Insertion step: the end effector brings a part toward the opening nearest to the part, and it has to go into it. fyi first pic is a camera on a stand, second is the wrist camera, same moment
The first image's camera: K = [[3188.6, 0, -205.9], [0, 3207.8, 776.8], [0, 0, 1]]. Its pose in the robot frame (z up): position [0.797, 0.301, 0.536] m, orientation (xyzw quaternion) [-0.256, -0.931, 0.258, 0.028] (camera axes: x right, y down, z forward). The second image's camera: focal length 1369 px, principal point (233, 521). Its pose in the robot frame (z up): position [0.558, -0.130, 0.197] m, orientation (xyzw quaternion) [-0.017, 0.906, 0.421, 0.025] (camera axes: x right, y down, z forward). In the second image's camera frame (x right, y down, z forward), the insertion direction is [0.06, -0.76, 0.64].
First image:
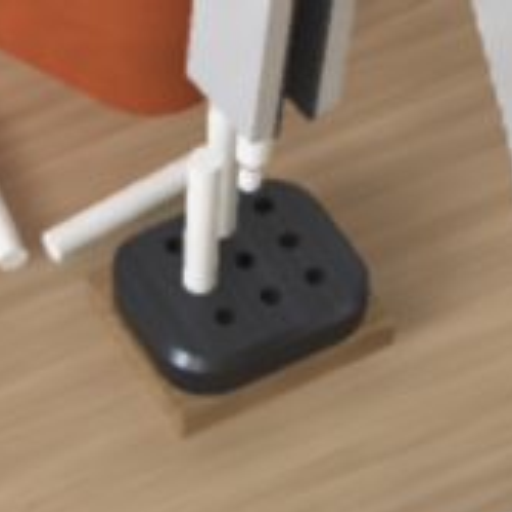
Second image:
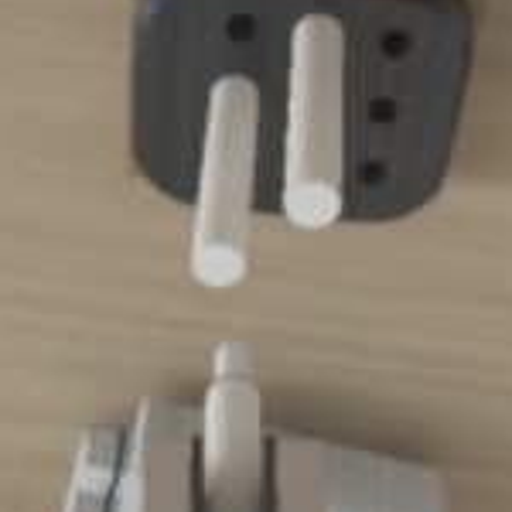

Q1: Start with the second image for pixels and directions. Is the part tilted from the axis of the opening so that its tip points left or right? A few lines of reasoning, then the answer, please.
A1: Tip at (233, 353)
20 mm back along its center line: (233, 472)
If it were straight, that would be at (223, 472)
The difference has a component of 10.2 px right
At about 8.72 px/mm, that's 10.2 / 8.72 = 1.2 mm
Its rear end leans asin(1.2 / 20) = 3° that way, so its tip points left
Answer: left
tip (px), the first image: (249, 183)
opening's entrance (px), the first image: (225, 316)
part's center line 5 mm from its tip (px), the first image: (251, 164)
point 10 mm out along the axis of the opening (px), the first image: (227, 284)
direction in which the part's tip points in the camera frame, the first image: [0.03, 0.52, 0.85]
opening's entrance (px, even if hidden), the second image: (230, 159)
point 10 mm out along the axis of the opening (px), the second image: (225, 202)
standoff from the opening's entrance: 38.8 mm
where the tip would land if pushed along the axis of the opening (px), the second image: (249, 166)
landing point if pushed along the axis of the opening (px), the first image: (240, 314)

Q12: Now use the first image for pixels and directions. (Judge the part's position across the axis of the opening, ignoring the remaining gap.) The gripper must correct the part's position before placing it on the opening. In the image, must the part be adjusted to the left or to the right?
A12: To the left
